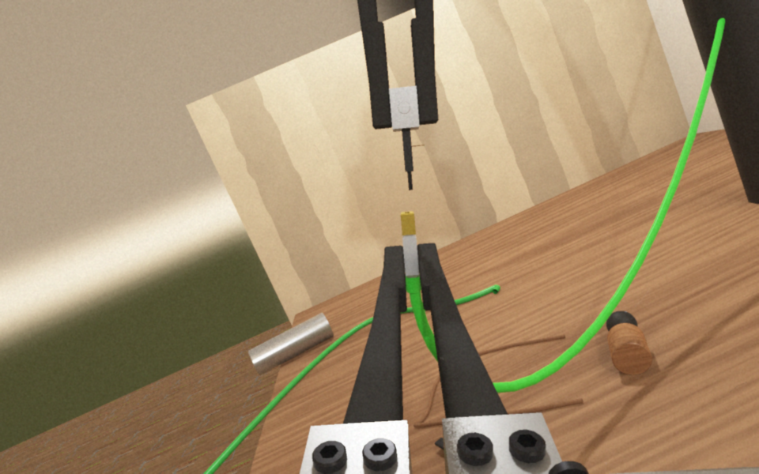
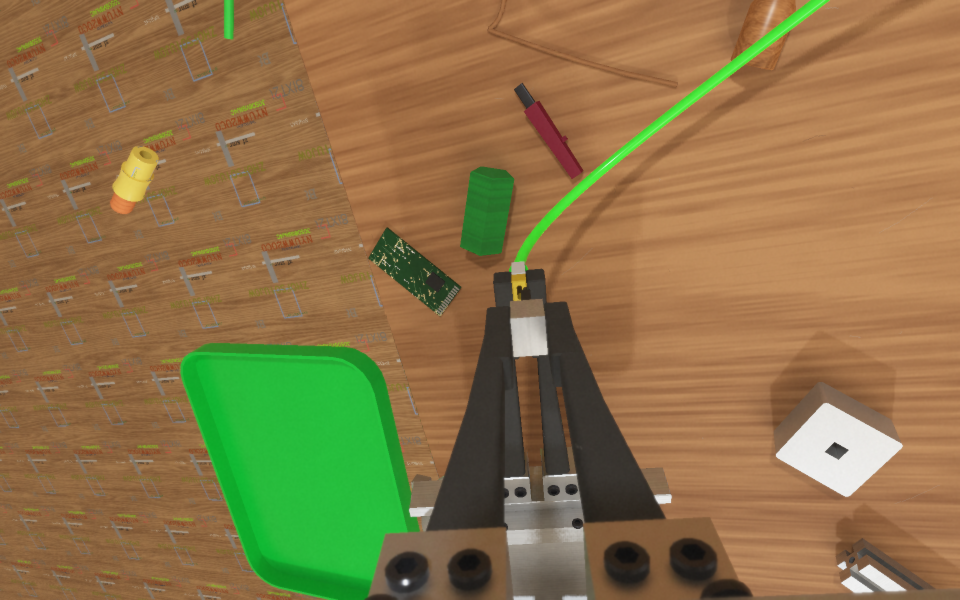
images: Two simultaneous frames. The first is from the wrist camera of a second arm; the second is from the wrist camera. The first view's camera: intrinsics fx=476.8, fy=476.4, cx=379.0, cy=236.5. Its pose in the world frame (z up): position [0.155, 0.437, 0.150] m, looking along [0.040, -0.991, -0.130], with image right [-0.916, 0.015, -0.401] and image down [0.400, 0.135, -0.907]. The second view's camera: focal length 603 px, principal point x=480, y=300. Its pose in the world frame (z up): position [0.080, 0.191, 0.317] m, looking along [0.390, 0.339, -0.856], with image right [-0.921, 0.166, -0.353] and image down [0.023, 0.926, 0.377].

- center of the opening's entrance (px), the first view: x=407, y=212
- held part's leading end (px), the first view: x=410, y=189
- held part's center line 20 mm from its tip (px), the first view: x=406, y=135
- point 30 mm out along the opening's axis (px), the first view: x=400, y=130
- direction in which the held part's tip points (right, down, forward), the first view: [0.09, 0.99, 0.13]
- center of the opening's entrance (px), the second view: x=519, y=292
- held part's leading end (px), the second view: x=525, y=293
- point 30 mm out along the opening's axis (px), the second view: x=521, y=326
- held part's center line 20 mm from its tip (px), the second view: x=527, y=315
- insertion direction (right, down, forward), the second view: [0.04, -0.35, 0.94]
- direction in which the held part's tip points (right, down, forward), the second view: [0.04, -0.34, 0.94]
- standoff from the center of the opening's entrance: 8.1 mm
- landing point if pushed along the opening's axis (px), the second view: x=525, y=285
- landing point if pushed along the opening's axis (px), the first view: x=412, y=211
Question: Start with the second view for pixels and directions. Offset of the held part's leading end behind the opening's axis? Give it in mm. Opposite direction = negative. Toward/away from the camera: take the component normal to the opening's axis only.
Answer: -2.4
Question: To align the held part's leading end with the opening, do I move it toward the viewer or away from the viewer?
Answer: away
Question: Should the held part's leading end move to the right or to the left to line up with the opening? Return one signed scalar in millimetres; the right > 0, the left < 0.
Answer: -2.0
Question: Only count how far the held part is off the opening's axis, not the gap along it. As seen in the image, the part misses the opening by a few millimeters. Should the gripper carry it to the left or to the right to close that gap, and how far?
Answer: To the left, 2.0 mm
